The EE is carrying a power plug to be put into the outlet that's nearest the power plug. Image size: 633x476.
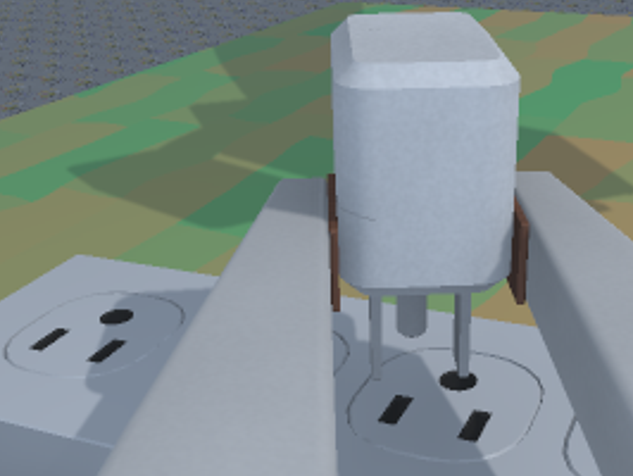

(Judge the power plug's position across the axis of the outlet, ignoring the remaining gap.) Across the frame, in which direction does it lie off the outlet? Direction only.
left

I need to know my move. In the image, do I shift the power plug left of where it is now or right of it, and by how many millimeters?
Right of it, 4.6 mm

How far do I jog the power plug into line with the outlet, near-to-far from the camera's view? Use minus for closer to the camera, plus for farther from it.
-1.7 mm

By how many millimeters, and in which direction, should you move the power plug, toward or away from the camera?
1.7 mm toward the camera

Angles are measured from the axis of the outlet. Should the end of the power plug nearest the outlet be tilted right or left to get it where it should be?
right

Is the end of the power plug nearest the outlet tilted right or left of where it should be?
left

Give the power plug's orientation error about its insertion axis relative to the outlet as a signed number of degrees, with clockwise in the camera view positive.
-27°

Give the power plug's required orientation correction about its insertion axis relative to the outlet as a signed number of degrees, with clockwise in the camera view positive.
27°
